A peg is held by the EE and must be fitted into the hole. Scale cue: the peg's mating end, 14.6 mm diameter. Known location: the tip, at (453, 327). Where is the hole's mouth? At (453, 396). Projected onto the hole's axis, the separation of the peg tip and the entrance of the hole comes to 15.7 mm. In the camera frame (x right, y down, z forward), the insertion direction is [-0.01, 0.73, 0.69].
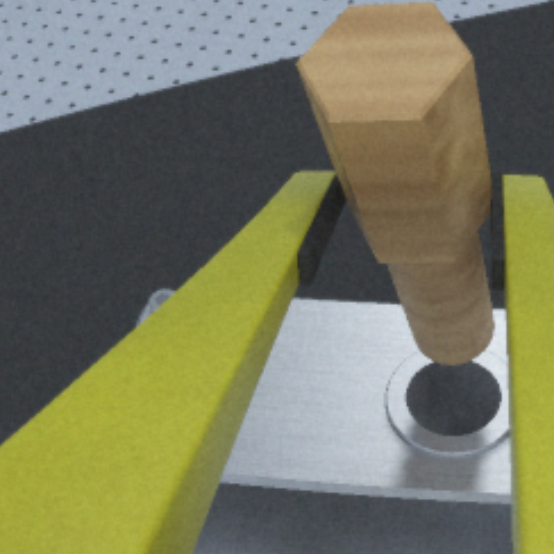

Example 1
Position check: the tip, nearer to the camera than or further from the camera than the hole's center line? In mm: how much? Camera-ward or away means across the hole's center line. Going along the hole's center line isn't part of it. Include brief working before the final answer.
Tip at (453, 327), hole at (453, 396)
Gap along the axis ≈ 15.7 mm
Pushed straight in, it lands at (454, 379)
Its miss has a component of 16.6 px further from the camera
Scale that way ≈ 4.32 px/mm
Offset = 16.6 / 4.32 = 3.8 mm
Answer: 3.8 mm further

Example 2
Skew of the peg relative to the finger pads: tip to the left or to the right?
right

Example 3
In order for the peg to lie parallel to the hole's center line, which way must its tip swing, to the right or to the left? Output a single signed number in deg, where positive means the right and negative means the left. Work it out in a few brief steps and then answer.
Tip at (453, 327)
50 mm back along its center line: (409, 162)
If it were straight, that would be at (451, 101)
The difference has a component of 41.4 px to the left
At about 7.33 px/mm, that's 41.4 / 7.33 = 5.6 mm
Its top leans asin(5.6 / 50) = 6° that way, so its tip points to the right
Answer: -6

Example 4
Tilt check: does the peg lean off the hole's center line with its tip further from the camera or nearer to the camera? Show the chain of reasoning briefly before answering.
If it were straight, the peg would be seen about 39° from end-on
It's seen about 27° from end-on
Its top leans 39 - 27 = 12° nearer to the camera, so its tip points further from the camera
Answer: further

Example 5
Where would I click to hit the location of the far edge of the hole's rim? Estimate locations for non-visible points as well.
(453, 358)

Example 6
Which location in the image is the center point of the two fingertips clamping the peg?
(419, 184)

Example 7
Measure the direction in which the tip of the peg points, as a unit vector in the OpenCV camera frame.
[0.09, 0.55, 0.83]

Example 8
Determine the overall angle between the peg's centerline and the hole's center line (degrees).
14
